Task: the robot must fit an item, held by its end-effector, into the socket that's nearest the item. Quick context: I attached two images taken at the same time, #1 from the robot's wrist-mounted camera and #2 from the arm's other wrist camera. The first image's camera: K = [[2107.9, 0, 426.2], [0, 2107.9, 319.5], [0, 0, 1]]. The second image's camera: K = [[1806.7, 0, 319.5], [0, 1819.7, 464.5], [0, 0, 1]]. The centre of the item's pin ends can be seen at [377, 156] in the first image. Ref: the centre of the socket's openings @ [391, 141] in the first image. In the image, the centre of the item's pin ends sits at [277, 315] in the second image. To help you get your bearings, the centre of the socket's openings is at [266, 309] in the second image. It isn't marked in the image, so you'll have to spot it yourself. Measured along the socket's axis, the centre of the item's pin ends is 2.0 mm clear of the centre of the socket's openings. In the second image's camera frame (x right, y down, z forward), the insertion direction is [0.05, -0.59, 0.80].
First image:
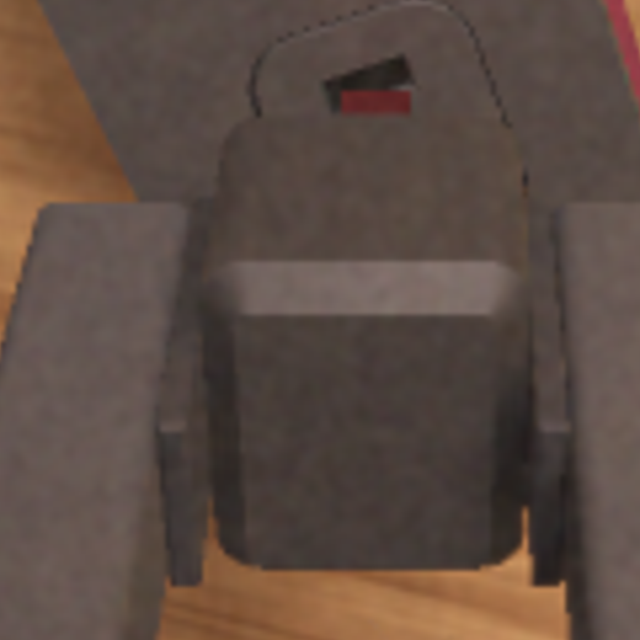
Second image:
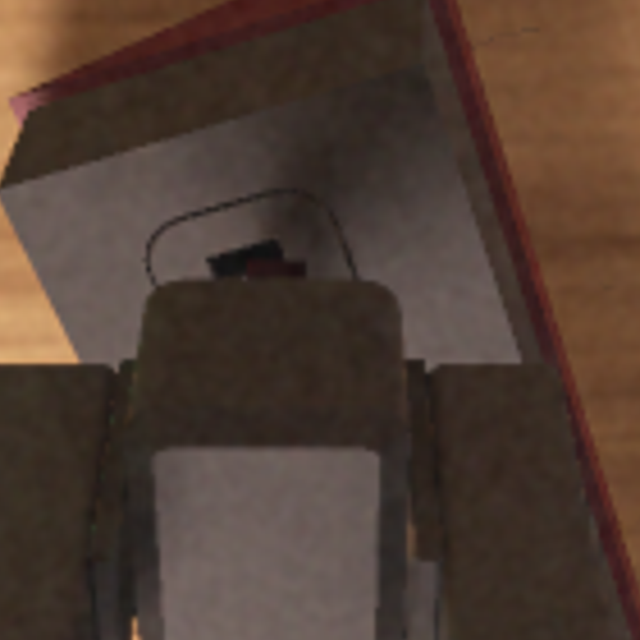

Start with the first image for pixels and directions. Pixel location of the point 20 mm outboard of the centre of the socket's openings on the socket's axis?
[399, 254]
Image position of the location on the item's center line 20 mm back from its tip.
[373, 275]
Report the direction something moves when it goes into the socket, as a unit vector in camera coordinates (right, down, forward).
[-0.05, -0.56, 0.83]
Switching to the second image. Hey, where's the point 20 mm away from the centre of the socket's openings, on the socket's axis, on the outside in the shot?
[252, 413]
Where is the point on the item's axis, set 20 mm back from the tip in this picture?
[273, 418]
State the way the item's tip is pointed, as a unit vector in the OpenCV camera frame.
[0.00, -0.58, 0.82]
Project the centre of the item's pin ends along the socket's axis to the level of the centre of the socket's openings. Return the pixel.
[279, 305]
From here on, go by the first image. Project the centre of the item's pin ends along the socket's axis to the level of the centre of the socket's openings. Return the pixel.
[376, 145]
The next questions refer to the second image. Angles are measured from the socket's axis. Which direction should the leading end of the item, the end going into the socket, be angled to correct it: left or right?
right
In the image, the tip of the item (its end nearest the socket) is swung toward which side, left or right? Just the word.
left
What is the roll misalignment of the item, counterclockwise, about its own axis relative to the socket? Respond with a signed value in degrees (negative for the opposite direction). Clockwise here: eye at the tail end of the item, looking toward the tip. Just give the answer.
-19
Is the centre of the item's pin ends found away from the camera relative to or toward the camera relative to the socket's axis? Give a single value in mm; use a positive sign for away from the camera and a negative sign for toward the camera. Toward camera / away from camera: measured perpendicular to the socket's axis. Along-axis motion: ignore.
-0.6
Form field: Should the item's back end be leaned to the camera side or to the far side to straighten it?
The back end should be leaned 2° to the far side.
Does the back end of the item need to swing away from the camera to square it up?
Yes
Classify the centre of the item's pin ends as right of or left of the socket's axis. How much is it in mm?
1.3 mm right
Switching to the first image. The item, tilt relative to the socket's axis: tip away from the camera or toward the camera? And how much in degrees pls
1 degree toward
